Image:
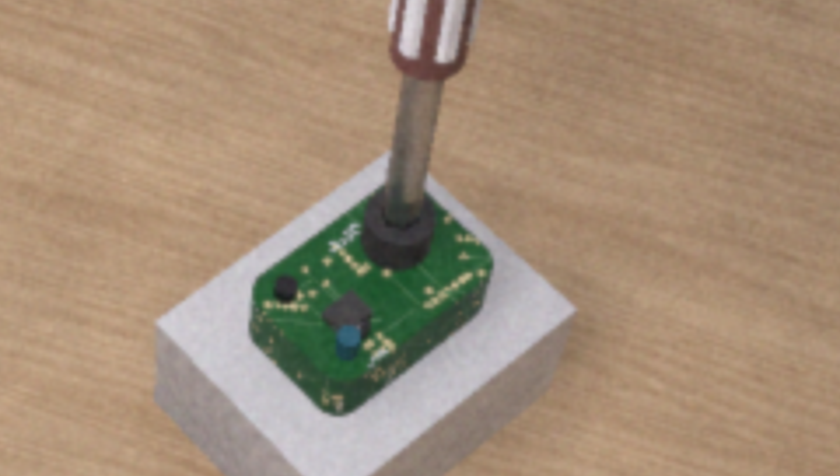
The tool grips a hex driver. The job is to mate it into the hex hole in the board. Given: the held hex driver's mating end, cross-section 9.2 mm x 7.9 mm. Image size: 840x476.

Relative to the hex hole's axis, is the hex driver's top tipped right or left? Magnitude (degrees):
left, 1 degree
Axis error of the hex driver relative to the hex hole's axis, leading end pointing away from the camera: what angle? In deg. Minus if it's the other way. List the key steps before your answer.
If it were straight, the hex driver would be seen about 33° from end-on
It's seen about 36° from end-on
Its top leans 36 - 33 = 3° away from the camera, so its leading end points toward the camera
Final answer: -3
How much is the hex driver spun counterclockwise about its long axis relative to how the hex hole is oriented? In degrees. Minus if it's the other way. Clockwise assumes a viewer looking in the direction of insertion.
0
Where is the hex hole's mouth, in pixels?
(400, 214)
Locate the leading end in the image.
(400, 212)
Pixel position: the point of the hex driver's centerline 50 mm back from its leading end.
(423, 78)
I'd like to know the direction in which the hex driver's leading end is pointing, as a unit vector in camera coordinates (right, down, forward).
[0.02, 0.59, 0.81]
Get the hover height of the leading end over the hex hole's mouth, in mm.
1.3 mm
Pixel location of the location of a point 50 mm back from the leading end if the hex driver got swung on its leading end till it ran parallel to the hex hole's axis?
(423, 88)
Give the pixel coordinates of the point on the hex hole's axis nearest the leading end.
(401, 211)
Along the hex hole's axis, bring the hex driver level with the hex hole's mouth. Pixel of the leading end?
(399, 215)
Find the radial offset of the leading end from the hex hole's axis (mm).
0.3 mm
